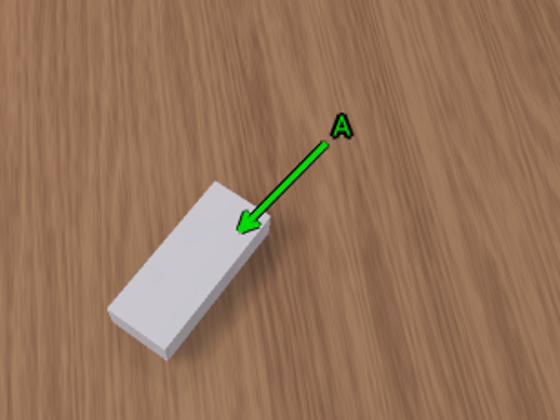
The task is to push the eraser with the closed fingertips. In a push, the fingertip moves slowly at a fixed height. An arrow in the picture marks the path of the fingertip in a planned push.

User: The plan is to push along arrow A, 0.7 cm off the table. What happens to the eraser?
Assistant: It slides along with almost no turn.
